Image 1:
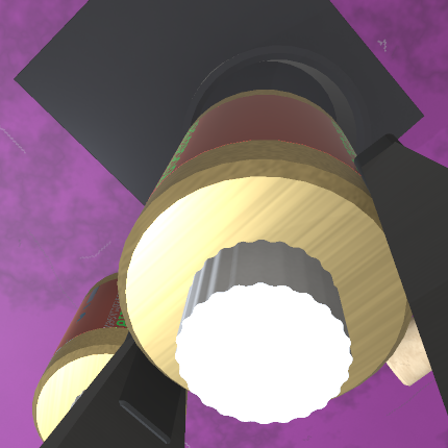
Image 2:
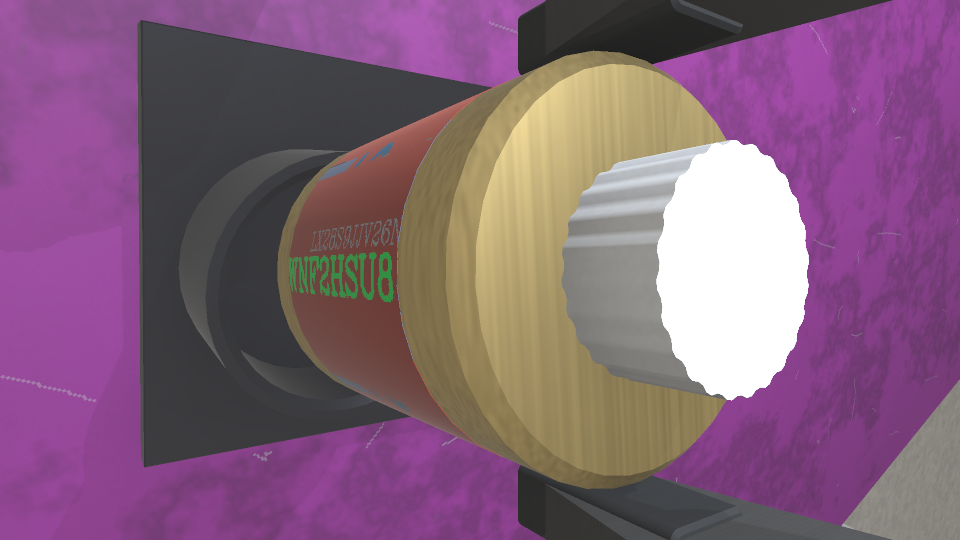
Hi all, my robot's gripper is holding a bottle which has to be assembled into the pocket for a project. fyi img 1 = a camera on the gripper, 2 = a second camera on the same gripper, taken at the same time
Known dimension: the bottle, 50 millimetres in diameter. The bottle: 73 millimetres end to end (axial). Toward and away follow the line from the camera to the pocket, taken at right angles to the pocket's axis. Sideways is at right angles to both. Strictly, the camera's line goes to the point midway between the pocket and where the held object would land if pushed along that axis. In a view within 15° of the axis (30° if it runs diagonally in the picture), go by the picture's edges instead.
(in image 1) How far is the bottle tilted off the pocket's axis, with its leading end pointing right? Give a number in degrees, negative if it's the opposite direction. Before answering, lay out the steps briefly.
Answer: Leading end at [263, 175]
50 mm back along its center line: [263, 270]
If it were straight, that would be at [295, 235]
The difference has a component of 31.0 px left
At about 5.4 px/mm, that's 31.0 / 5.4 = 5.7 mm
Its rear end leans asin(5.7 / 50) = 7° that way, so its leading end points right
Answer: 7

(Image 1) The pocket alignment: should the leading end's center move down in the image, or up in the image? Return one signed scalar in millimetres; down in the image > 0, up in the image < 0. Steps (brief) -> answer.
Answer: Leading end at [263, 175], pocket at [277, 144]
Gap along the axis ≈ 22.1 mm
Pushed straight in, it lands at [256, 161]
Its miss has a component of 16.6 px down in the image
Scale that way ≈ 2.99 px/mm
Offset = 16.6 / 2.99 = 5.6 mm
Answer: -5.6

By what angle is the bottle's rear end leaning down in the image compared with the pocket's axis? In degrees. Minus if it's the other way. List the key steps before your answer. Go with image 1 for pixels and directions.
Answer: Leading end at [263, 175]
50 mm back along its center line: [263, 270]
If it were straight, that would be at [295, 235]
The difference has a component of 35.9 px down in the image
At about 5.09 px/mm, that's 35.9 / 5.09 = 7.1 mm
Its rear end leans asin(7.1 / 50) = 8° that way, so its leading end points up in the image
Answer: 8
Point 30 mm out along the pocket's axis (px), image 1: [293, 161]
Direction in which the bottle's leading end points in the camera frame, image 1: [0.08, -0.37, 0.93]
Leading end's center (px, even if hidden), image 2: [402, 270]
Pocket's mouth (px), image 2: [352, 290]
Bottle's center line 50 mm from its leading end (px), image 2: [576, 270]
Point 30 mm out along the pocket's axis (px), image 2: [416, 322]
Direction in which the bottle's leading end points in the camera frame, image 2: [-0.56, 0.00, 0.83]
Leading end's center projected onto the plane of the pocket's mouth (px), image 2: [357, 252]
